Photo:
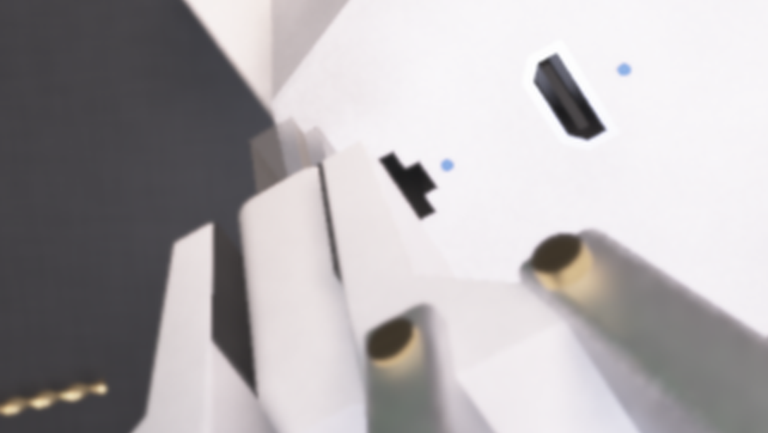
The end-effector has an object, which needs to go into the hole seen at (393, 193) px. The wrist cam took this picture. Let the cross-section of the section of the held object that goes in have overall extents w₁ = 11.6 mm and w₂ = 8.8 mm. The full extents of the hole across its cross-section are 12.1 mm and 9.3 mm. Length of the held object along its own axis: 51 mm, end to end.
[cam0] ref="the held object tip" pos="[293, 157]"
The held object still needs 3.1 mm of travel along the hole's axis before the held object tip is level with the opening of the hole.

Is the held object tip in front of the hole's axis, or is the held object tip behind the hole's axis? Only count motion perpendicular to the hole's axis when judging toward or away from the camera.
in front
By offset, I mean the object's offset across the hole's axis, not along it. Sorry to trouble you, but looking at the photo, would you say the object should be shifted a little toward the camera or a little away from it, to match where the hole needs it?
away
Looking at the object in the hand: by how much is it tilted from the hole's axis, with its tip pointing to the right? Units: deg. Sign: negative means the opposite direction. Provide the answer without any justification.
-5
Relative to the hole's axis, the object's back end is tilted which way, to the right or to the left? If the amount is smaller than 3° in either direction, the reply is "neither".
right
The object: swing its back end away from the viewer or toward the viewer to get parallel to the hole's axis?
toward
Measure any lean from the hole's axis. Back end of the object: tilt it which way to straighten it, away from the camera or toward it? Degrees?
Toward the camera, 2°
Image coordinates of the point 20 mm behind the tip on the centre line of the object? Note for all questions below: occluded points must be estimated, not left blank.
[311, 248]
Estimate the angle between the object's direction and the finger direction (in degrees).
4
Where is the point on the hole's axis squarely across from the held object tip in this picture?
[396, 205]
